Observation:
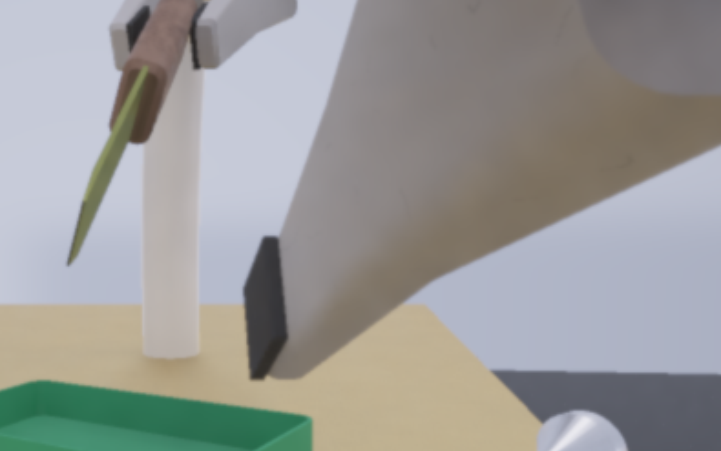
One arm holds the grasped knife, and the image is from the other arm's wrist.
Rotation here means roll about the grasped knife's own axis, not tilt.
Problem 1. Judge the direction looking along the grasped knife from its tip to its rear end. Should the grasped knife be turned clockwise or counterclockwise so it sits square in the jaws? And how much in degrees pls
counterclockwise, 23 deg
